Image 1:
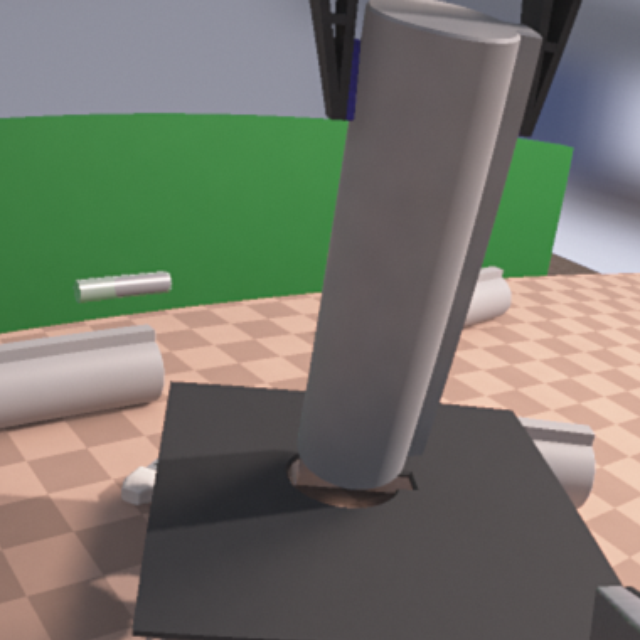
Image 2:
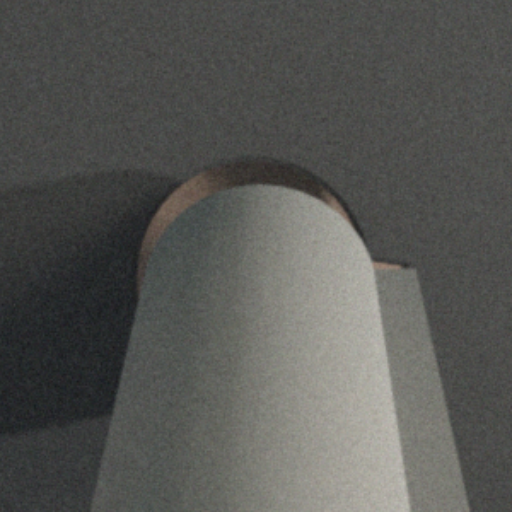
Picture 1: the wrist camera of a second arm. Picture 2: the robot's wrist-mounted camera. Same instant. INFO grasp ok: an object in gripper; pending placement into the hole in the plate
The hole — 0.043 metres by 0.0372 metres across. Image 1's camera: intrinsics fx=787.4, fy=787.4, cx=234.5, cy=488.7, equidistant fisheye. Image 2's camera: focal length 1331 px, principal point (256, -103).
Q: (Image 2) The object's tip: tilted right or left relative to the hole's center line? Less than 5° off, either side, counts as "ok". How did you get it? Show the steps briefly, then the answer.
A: Tip at (260, 293)
50 mm back along its center line: (252, 487)
If it were straight, that would be at (277, 375)
The difference has a component of 23.9 px left
At about 8.47 px/mm, that's 23.9 / 8.47 = 2.8 mm
Its rear end leans asin(2.8 / 50) = 3° that way, so its tip points right
Final answer: ok

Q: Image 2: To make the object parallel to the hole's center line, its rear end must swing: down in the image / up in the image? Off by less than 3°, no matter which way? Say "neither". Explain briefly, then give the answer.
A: Tip at (260, 293)
50 mm back along its center line: (252, 487)
If it were straight, that would be at (277, 375)
The difference has a component of 117.2 px down in the image
At about 8.78 px/mm, that's 117.2 / 8.78 = 13.3 mm
Its rear end leans asin(13.3 / 50) = 15° that way, so its tip points up in the image
Final answer: up

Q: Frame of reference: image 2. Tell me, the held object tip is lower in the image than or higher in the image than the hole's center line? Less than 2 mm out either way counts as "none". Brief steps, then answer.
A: Tip at (260, 293), hole at (251, 277)
Gap along the axis ≈ 10.1 mm
Pushed straight in, it lands at (257, 281)
Its miss has a component of 3.8 px down in the image
Scale that way ≈ 6.3 px/mm
Offset = 3.8 / 6.3 = 0.6 mm
Final answer: none

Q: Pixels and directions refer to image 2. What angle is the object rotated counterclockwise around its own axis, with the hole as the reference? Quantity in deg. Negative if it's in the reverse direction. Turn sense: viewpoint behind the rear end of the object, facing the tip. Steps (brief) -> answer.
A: Across its tip, its midline runs from (130, 291) to (390, 295)
Matched to the hole, that would run from (131, 273) to (388, 313)
So it's rolled about 9° counterclockwise
Final answer: 9

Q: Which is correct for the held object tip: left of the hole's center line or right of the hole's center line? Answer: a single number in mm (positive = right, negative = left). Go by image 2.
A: 1.0

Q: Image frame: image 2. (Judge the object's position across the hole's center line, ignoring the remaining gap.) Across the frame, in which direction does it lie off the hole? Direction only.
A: right
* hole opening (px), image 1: (342, 475)
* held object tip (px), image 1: (350, 450)
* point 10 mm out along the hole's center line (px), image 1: (347, 449)
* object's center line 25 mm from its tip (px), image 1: (364, 393)
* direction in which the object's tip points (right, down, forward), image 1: [-0.06, 0.67, 0.74]
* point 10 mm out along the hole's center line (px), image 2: (253, 289)
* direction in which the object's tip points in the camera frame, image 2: [0.02, -0.17, 0.99]
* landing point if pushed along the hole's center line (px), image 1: (346, 476)

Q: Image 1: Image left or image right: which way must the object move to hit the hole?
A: Image left

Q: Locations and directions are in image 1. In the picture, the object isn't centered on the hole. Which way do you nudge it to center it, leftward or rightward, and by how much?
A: Leftward, 1.2 mm
